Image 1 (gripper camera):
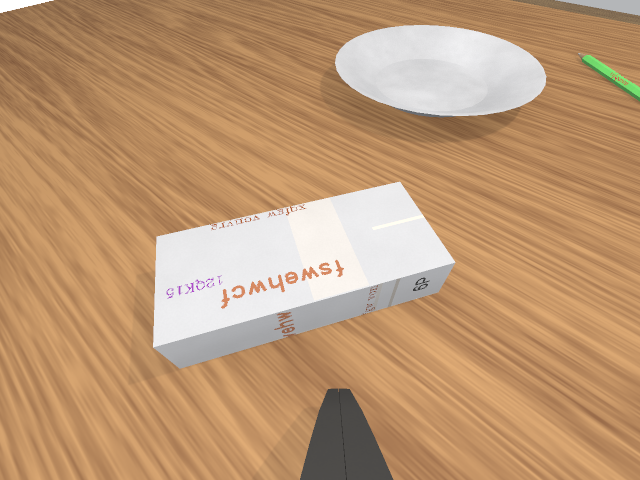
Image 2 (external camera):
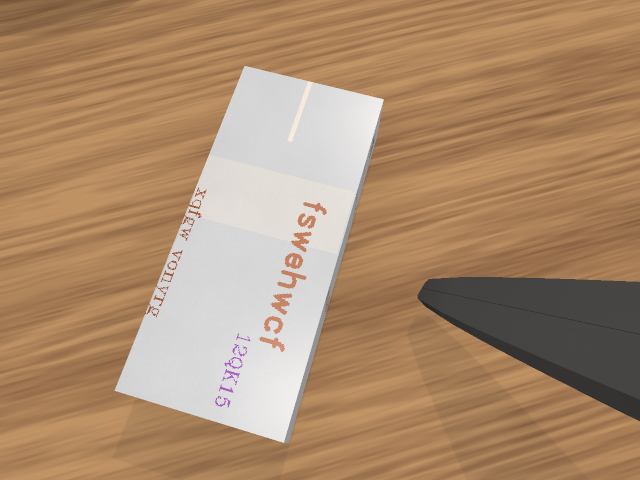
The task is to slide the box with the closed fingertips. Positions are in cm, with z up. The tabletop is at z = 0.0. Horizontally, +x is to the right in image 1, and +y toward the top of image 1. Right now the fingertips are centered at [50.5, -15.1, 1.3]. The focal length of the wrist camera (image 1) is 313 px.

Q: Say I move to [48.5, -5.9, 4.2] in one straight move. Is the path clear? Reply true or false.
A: false

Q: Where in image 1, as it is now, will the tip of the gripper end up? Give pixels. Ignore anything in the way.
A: [295, 185]
